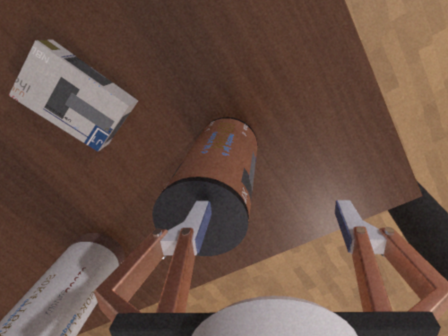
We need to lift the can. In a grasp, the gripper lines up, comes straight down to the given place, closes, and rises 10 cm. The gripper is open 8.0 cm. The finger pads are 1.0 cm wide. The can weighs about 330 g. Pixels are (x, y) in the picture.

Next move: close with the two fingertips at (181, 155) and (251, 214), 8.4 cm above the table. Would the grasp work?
Yes
